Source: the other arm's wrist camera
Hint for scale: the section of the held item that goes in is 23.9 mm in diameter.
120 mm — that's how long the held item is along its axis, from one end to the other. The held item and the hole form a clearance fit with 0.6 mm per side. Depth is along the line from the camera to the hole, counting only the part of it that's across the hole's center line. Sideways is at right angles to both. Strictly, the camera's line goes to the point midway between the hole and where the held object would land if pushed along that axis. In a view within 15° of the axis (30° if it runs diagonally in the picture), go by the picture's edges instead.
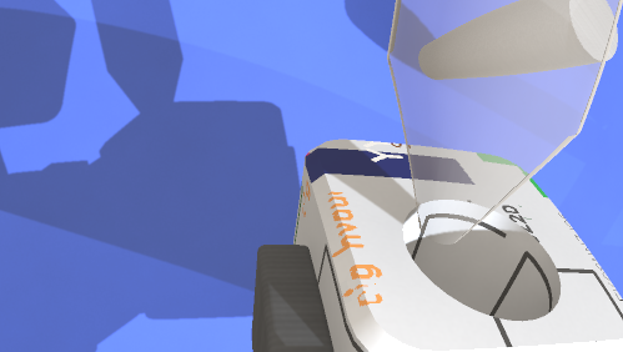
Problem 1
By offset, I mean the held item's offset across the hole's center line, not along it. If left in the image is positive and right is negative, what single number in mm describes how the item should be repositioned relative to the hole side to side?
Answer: -7.3 mm

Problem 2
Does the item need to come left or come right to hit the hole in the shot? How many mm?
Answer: Right, 7.3 mm
